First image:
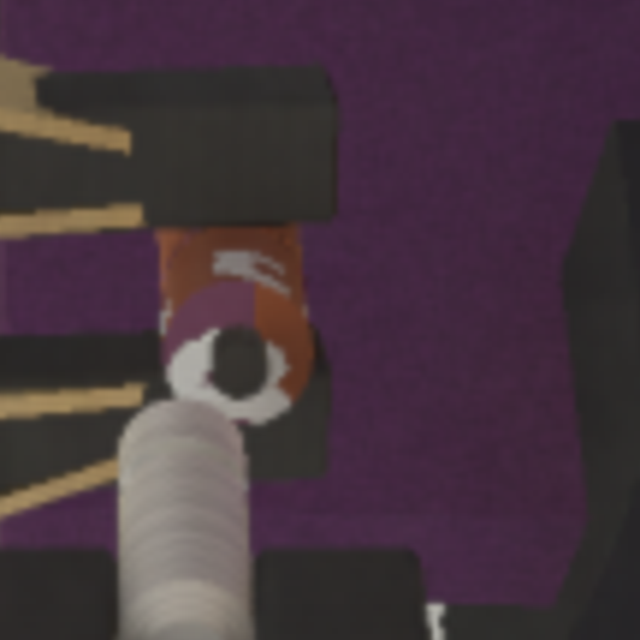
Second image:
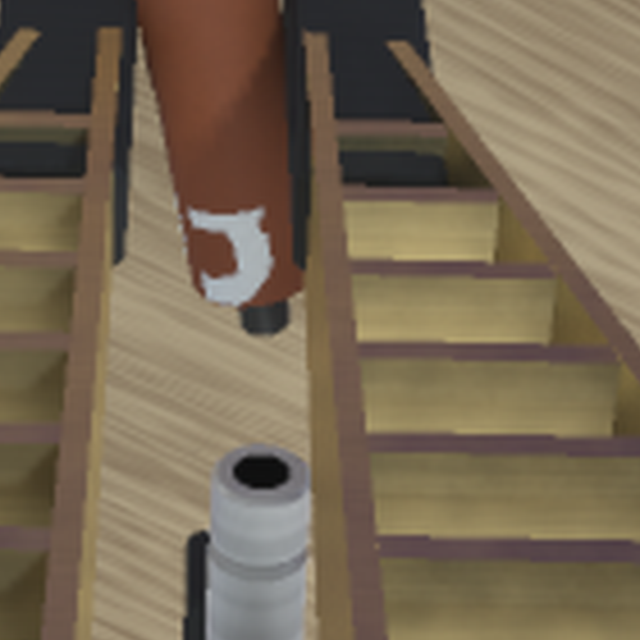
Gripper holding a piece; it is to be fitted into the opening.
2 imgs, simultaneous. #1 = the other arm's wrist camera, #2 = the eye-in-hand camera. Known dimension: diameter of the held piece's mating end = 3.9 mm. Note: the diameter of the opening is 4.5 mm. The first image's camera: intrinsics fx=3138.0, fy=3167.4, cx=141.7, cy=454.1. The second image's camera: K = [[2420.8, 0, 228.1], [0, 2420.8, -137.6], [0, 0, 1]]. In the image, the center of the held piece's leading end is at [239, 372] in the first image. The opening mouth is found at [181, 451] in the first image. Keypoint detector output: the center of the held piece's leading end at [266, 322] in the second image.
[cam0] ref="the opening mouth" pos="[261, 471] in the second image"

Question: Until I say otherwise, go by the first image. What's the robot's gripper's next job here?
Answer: Swing the piece's back end 11 degrees toward the viewer, pivoting on its tip. Shift the piece 4 mm to the left. Then slide it straight in.
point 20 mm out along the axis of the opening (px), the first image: [178, 312]
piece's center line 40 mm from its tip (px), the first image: [228, 233]
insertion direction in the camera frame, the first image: [0.00, 0.47, -0.88]
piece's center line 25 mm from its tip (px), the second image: [212, 33]
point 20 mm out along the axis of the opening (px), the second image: [272, 248]
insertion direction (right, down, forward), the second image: [-0.03, 0.92, 0.39]
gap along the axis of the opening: 11 mm
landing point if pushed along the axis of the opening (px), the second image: [261, 440]
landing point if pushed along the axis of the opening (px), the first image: [244, 451]

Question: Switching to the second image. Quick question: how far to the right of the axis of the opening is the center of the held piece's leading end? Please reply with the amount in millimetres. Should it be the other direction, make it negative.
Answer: 0
